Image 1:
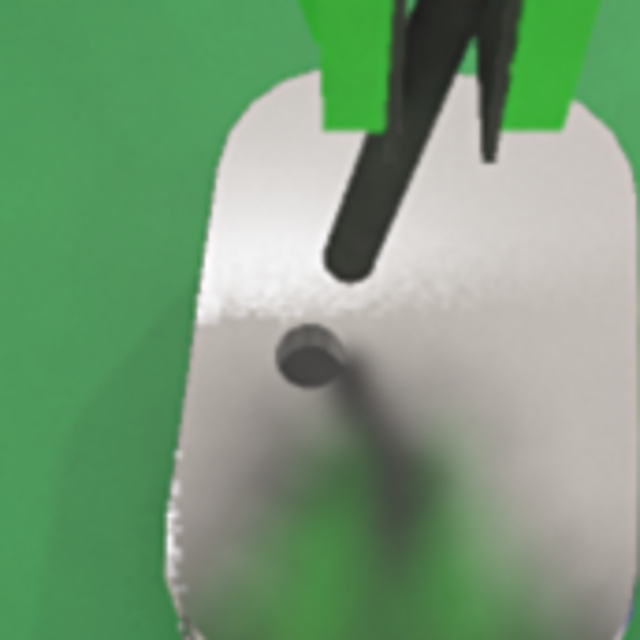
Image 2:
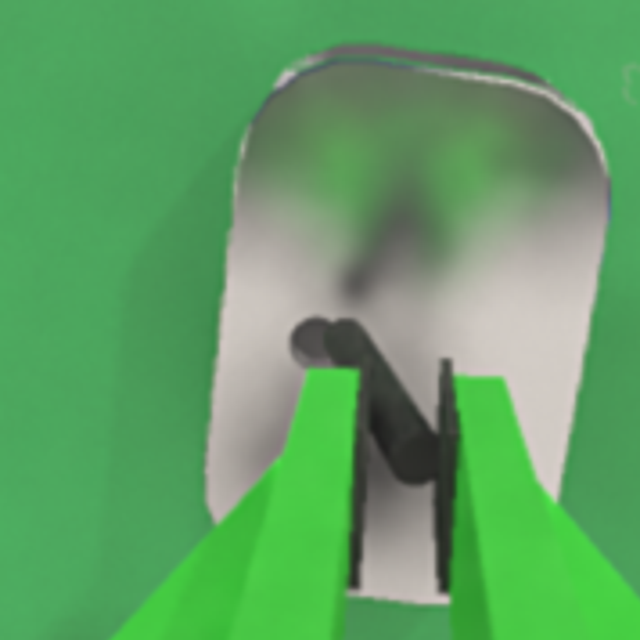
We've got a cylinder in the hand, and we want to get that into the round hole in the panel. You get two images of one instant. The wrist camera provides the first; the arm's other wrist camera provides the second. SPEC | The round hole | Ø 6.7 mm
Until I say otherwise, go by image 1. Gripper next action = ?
Tilt the cylinder's rear end 10° left, pivoting on its tip. Shift the cylinder 3.5 mm left and 4.1 mm towards the camera. Then guide it straight in.
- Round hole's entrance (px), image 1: (310, 355)
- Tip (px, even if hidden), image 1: (347, 261)
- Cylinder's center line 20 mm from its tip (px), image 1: (390, 153)
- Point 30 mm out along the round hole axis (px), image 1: (307, 215)
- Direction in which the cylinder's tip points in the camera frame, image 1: [-0.17, 0.55, 0.82]
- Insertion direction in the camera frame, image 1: [0.00, 0.54, 0.84]
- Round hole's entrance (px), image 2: (317, 344)
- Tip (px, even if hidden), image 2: (344, 338)
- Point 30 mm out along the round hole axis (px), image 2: (303, 417)
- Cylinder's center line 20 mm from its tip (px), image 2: (372, 384)
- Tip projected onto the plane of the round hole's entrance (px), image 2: (348, 312)
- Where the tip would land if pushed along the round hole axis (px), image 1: (346, 317)
